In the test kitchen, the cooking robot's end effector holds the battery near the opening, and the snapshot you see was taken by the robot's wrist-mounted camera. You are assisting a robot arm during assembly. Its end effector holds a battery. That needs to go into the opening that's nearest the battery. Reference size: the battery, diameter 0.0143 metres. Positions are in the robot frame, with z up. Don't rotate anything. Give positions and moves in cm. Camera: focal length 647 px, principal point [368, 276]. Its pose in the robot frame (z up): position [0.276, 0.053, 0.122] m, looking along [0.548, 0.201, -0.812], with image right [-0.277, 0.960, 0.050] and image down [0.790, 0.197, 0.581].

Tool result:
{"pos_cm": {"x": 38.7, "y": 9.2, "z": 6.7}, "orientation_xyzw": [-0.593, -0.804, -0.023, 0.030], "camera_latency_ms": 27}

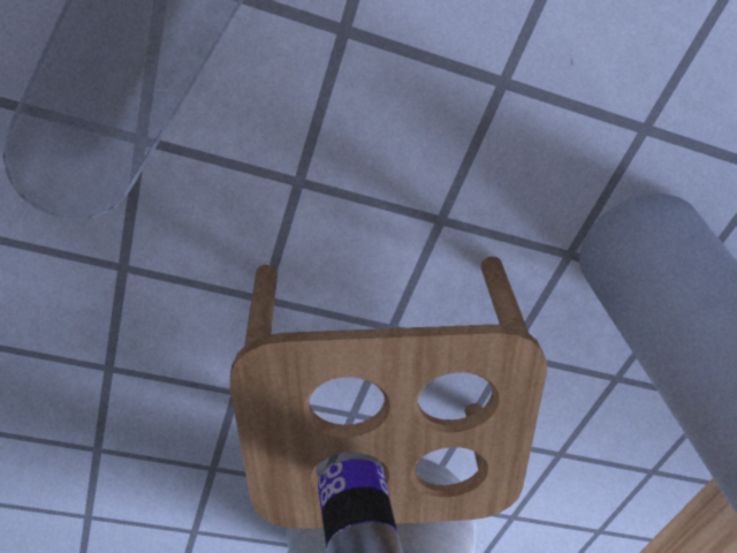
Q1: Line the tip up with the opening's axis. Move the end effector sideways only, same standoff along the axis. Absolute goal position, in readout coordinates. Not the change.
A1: {"x": 39.2, "y": 9.3, "z": 6.7}
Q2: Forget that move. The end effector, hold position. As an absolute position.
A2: {"x": 38.7, "y": 9.2, "z": 6.7}
